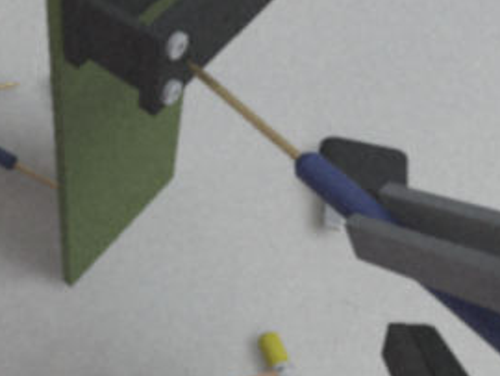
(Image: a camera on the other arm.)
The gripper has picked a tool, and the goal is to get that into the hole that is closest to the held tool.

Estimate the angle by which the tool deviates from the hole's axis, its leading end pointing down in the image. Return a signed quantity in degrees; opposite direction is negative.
-9.6

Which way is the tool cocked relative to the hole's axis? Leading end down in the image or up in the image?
up

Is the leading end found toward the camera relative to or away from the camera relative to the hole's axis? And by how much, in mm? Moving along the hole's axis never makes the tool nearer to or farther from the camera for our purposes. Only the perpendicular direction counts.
0 mm

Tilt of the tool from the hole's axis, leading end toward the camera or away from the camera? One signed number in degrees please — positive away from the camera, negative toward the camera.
3.6

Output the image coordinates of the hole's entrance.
[186, 60]

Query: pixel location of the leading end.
[186, 62]

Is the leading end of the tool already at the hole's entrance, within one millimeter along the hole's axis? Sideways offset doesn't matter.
yes

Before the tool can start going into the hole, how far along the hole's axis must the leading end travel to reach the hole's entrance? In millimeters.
0 mm

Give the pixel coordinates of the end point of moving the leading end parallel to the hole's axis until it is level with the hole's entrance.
[186, 61]

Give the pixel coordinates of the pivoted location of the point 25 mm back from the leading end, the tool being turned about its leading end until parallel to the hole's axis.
[273, 112]
